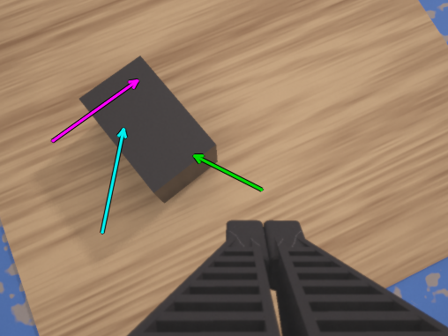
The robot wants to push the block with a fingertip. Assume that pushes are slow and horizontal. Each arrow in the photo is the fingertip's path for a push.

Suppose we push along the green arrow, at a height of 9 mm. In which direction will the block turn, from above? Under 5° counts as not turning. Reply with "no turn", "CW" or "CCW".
no turn
